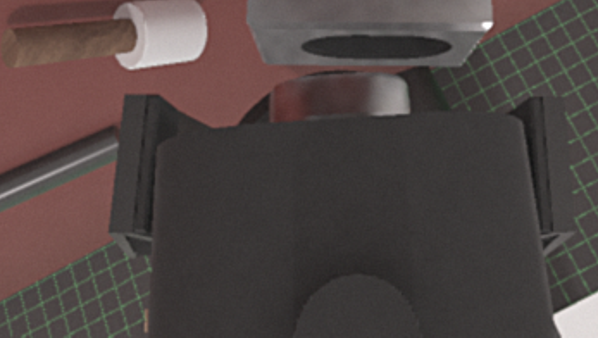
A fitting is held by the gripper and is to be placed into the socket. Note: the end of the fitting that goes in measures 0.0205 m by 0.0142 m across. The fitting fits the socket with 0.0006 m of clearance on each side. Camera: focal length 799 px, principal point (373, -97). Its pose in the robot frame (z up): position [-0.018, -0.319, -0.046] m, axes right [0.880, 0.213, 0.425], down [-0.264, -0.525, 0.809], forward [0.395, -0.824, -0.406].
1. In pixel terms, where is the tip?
(338, 86)
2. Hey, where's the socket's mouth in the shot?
(376, 47)
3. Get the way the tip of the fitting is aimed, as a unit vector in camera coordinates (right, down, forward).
[-0.08, -0.88, 0.47]
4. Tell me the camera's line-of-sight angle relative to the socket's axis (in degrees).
78 degrees
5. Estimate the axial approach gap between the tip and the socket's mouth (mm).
6.2 mm
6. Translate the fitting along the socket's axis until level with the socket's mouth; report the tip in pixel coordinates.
(339, 45)
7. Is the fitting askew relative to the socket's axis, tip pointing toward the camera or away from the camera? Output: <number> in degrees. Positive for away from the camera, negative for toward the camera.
5
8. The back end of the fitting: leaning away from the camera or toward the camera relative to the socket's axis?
toward
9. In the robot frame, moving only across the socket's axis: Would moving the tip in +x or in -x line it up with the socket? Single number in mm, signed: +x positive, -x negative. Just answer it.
5.4
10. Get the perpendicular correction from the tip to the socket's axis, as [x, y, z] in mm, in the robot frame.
[5.4, -0.4, 2.3]
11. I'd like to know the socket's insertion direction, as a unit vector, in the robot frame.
[0.39, 0.17, -0.90]
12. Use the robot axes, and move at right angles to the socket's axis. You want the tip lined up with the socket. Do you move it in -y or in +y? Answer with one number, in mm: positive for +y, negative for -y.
-0.4
